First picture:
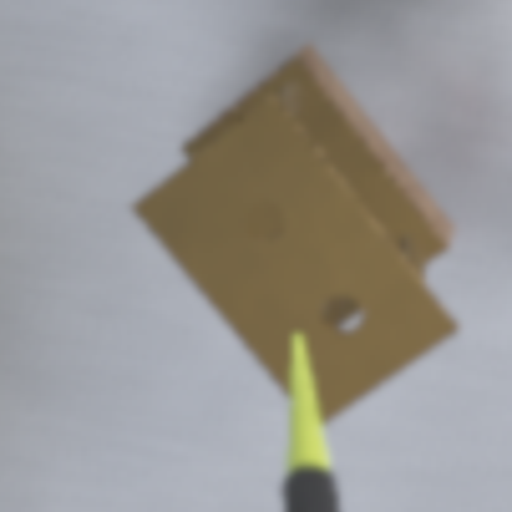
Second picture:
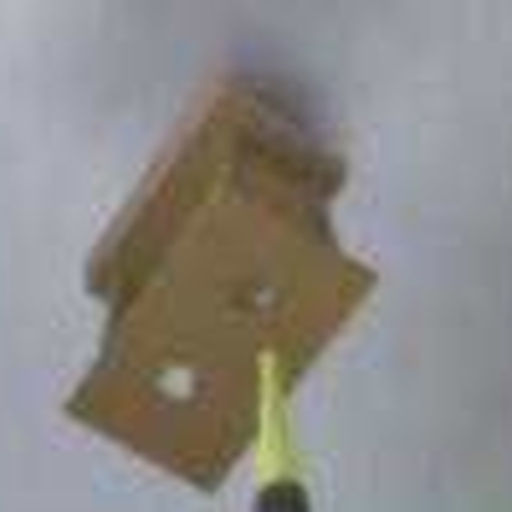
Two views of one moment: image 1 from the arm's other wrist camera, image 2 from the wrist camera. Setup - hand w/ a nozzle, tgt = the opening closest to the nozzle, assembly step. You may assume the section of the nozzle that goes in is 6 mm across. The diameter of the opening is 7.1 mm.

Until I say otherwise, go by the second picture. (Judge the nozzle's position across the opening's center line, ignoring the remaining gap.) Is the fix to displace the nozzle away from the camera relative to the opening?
No
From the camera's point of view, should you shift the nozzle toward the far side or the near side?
The near side
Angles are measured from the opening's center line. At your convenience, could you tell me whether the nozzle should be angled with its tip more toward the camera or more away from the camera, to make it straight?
Toward
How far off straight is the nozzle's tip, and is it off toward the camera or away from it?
6.1°, away from the camera
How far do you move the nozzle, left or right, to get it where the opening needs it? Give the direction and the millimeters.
2 mm left
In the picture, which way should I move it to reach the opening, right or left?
left
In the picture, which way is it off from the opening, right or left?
right
